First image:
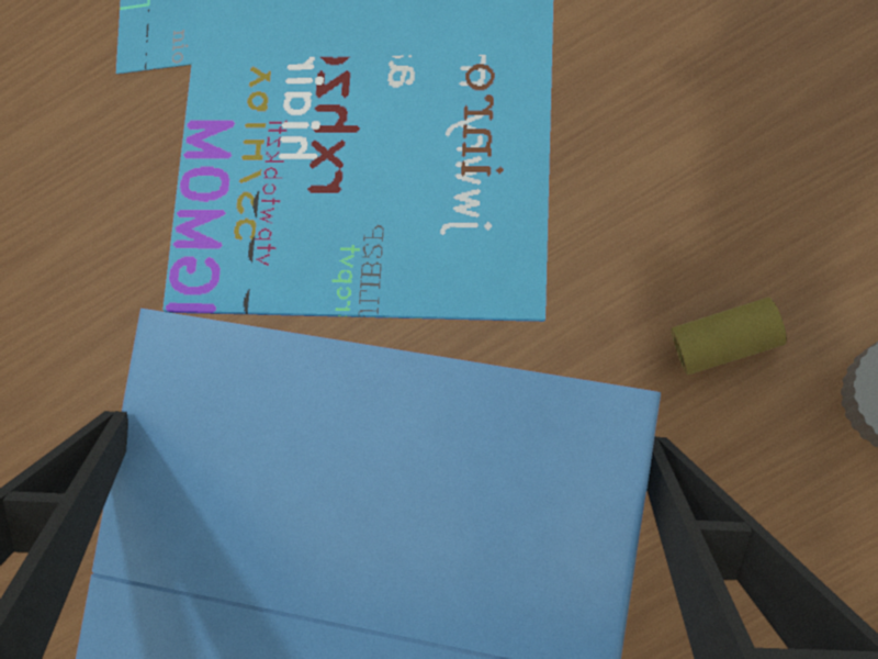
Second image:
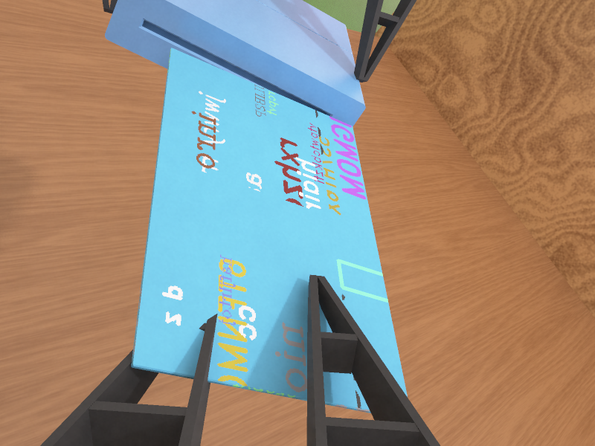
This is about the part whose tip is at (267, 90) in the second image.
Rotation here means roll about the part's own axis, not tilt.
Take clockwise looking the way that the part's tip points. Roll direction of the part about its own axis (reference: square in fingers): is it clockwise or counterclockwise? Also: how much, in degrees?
26° clockwise
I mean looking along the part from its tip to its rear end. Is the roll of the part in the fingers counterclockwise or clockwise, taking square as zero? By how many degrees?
26° counterclockwise
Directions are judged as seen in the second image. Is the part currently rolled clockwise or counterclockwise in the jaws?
Clockwise
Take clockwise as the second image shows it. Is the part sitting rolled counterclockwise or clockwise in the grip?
Clockwise
